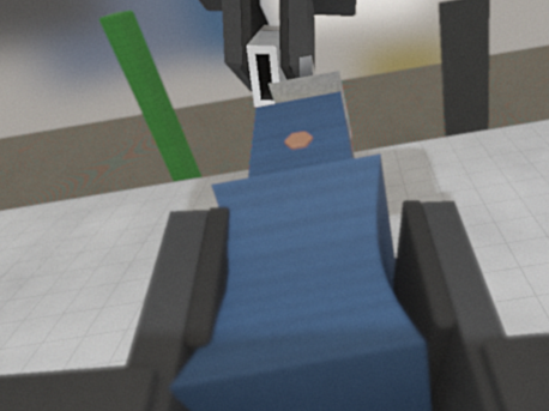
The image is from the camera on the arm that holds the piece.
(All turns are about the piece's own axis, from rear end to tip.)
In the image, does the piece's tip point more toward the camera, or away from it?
Away
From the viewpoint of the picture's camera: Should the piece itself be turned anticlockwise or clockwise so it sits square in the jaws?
Clockwise
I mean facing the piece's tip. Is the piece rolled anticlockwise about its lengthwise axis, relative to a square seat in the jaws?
No
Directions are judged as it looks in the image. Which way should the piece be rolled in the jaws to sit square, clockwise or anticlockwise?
Clockwise
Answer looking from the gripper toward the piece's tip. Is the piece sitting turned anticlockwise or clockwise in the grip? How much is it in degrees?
10 degrees anticlockwise
